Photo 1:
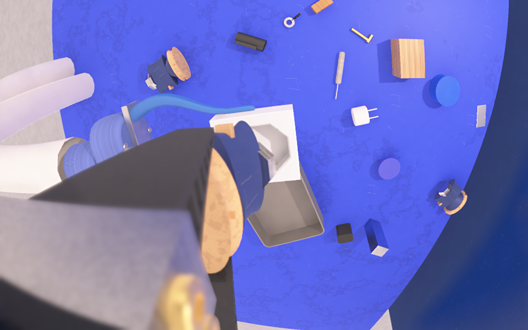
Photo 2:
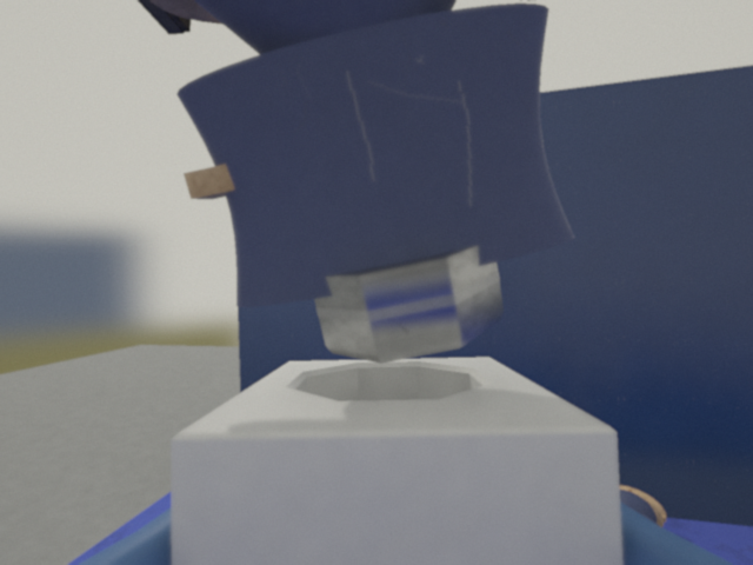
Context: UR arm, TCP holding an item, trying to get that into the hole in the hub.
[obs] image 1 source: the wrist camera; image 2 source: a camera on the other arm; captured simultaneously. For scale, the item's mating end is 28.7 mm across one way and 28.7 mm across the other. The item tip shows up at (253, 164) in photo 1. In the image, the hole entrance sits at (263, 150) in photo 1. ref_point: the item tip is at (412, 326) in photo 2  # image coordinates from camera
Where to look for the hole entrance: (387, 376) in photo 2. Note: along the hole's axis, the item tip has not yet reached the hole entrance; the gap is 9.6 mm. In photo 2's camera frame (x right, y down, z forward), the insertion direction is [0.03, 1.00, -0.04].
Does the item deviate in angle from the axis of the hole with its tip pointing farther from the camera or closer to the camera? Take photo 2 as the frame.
farther
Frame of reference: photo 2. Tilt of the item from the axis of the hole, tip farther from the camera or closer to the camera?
farther
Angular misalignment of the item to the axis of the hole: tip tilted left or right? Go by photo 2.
right
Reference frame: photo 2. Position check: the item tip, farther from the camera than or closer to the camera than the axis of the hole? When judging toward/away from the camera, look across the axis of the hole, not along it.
closer
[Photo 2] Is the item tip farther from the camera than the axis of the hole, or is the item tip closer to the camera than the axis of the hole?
closer
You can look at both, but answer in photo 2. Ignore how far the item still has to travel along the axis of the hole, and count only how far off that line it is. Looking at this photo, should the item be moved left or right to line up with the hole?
It should be moved left.
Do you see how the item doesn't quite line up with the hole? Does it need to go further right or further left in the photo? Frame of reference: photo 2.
It needs to go further left.
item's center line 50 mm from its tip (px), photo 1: (212, 197)
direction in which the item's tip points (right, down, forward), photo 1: [0.34, -0.30, 0.89]
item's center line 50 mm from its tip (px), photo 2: (350, 13)
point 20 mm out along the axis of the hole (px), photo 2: (385, 269)
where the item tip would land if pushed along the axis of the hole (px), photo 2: (414, 382)
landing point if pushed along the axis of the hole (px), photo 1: (255, 157)
